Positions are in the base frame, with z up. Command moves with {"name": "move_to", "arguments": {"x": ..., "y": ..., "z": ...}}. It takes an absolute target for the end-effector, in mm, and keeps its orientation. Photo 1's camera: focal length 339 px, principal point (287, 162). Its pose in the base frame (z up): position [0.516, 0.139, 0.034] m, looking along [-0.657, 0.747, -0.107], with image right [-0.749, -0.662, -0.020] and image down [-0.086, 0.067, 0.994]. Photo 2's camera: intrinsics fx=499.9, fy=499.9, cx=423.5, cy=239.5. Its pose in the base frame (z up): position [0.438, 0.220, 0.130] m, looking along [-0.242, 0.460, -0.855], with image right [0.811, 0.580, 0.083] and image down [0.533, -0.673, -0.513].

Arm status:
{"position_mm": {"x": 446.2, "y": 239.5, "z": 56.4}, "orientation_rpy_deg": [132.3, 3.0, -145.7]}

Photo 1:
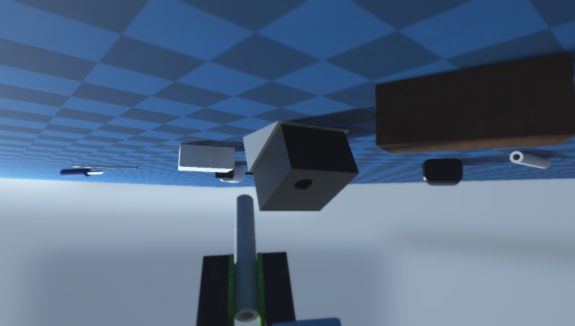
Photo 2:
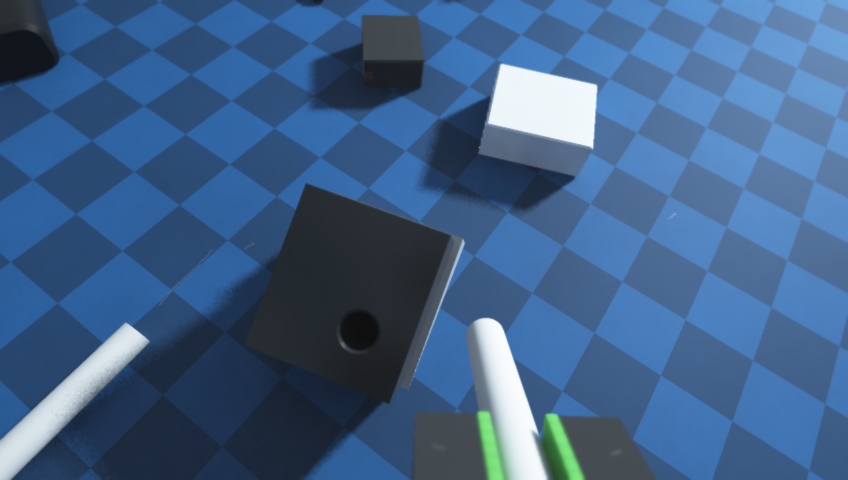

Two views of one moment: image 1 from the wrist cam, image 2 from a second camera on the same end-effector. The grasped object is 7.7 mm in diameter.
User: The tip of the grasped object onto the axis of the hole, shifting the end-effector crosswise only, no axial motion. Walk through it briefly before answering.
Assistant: Now at {"x": 446.2, "y": 239.5, "z": 56.4}
Move by {"x": -22.3, "y": -14.4, "z": -4.4}
x: 446.2 - 22.3 = 423.9
y: 239.5 - 14.4 = 225.1
z: 56.4 - 4.4 = 52.0
So: {"name": "move_to", "arguments": {"x": 423.9, "y": 225.1, "z": 52.0}}

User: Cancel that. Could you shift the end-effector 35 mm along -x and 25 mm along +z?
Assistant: {"name": "move_to", "arguments": {"x": 411.2, "y": 239.5, "z": 81.4}}
